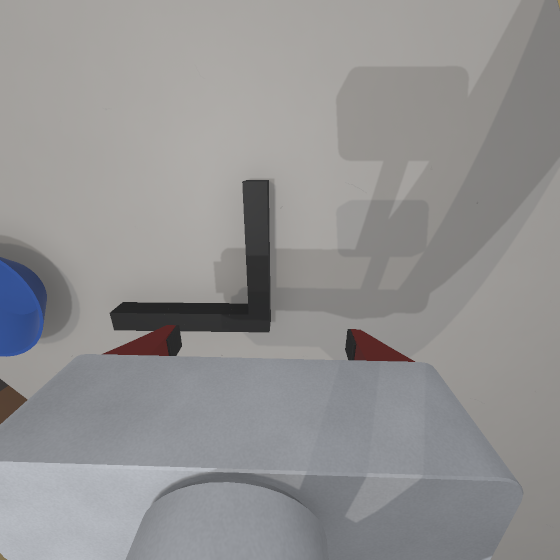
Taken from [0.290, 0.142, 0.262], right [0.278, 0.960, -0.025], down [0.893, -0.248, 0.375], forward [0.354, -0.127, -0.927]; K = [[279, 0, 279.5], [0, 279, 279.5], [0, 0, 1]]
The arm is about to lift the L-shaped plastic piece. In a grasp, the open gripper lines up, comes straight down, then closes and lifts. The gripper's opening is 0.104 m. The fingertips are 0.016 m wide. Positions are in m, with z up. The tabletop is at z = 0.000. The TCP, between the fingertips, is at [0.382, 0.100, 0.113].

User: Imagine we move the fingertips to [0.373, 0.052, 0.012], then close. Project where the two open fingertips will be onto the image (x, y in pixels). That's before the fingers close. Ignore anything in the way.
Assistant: [168, 281] and [274, 283]

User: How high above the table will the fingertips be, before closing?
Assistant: 0.012 m

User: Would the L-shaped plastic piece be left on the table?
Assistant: No

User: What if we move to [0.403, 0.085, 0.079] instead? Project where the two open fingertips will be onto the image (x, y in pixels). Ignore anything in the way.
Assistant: [190, 337] and [323, 340]

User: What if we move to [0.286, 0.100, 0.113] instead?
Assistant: [105, 181] and [309, 184]
